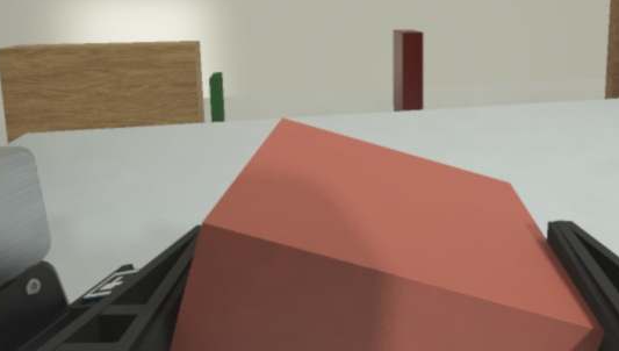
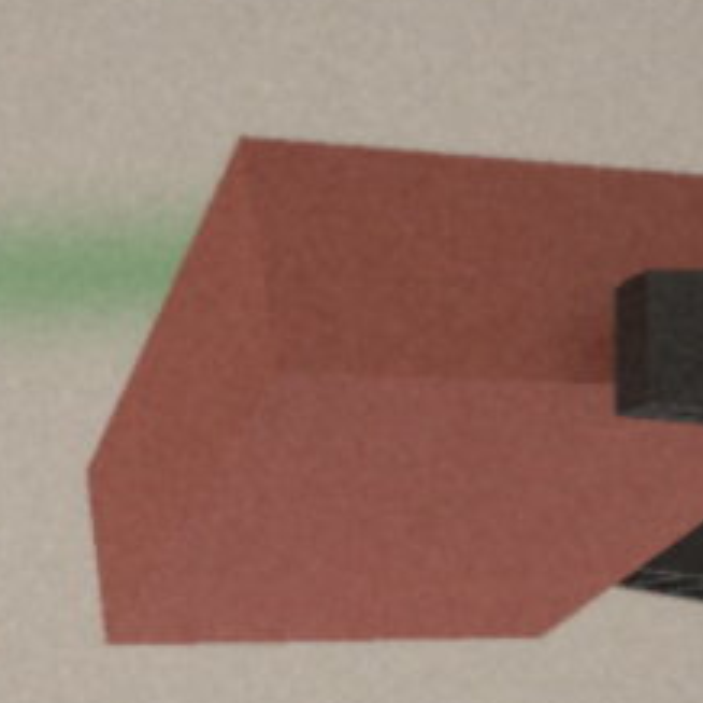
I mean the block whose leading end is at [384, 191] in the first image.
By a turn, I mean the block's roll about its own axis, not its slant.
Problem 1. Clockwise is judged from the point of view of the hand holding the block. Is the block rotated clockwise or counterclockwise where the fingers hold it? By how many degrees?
clockwise, 17.1°
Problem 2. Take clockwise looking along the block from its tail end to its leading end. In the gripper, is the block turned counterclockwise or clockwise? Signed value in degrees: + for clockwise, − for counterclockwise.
17.1
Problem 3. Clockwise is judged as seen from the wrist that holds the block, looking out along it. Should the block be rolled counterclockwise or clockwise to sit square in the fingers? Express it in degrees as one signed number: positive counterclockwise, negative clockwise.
17.1
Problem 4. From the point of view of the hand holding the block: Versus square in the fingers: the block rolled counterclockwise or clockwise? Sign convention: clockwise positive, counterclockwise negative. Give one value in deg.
17.1
